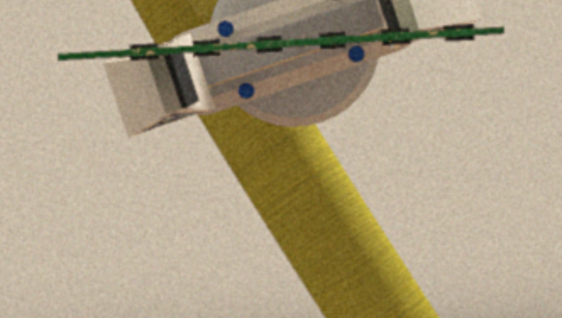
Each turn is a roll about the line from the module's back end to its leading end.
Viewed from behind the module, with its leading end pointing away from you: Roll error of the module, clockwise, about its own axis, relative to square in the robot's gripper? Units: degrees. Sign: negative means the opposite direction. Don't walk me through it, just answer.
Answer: -15.2
